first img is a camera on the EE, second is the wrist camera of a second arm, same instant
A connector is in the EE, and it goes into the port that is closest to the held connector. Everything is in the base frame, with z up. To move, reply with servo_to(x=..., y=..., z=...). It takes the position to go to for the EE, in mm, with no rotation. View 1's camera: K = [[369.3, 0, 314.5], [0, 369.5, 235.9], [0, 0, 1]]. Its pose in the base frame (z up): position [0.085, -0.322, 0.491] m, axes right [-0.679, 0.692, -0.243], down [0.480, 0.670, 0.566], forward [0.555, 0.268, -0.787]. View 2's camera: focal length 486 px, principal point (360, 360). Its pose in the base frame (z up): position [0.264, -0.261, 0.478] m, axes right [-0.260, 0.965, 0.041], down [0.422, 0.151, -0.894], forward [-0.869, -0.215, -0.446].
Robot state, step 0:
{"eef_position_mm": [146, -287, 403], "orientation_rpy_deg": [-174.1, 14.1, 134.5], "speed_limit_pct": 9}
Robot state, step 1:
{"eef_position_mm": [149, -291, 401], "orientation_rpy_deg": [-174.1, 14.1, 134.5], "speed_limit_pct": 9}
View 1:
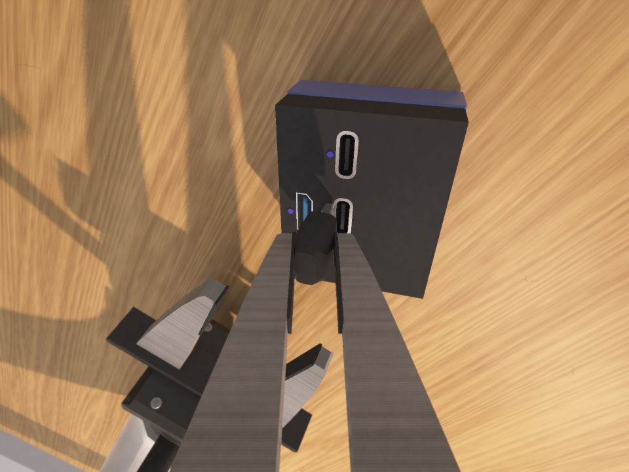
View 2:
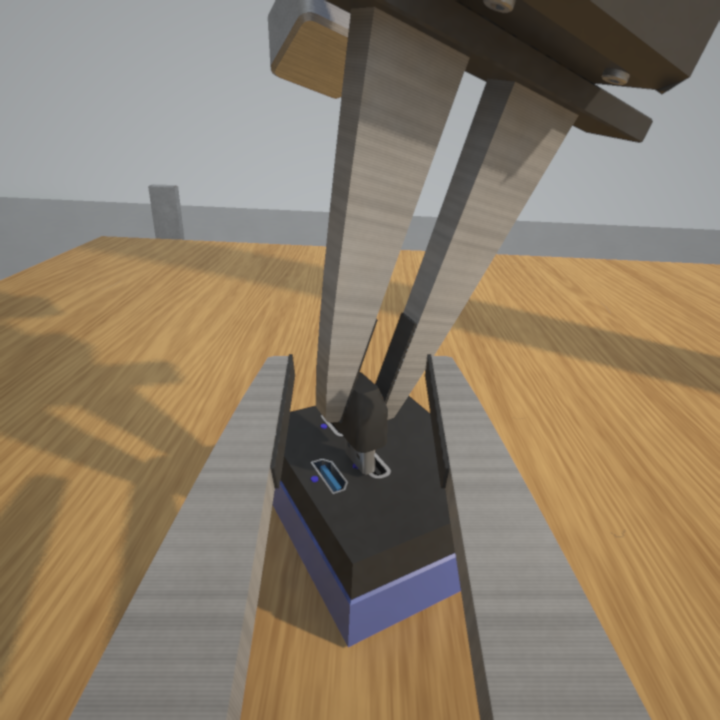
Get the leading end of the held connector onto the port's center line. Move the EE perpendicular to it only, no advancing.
servo_to(x=146, y=-288, z=401)

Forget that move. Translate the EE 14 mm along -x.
servo_to(x=135, y=-291, z=401)
